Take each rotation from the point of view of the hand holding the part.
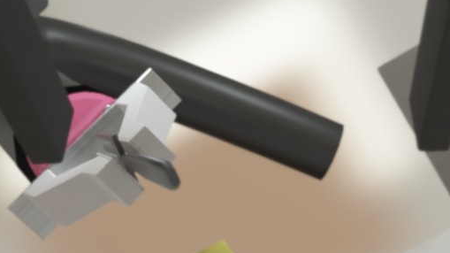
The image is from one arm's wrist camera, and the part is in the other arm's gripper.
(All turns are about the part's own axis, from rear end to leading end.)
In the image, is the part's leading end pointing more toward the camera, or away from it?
toward

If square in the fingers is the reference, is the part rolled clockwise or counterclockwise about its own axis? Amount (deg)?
21° counterclockwise
